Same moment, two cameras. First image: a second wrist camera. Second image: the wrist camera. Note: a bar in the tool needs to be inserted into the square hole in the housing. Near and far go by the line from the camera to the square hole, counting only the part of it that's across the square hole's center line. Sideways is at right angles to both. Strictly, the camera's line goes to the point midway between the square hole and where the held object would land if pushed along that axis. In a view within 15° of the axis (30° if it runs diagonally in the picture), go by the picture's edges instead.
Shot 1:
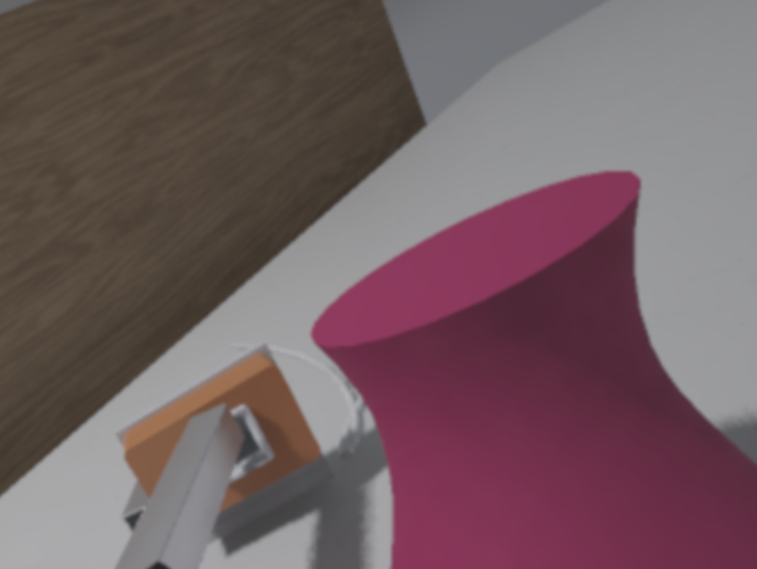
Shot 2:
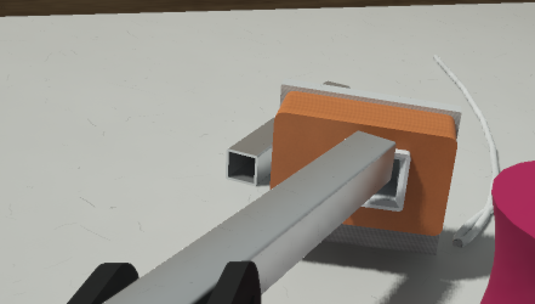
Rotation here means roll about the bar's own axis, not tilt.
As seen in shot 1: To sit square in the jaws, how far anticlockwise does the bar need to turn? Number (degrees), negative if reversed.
10.7
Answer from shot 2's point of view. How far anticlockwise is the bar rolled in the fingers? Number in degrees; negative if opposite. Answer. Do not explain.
-10.7
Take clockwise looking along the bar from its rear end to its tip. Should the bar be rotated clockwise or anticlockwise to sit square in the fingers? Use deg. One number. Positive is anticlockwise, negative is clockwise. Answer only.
10.7
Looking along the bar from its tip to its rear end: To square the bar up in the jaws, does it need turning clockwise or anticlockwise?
Clockwise
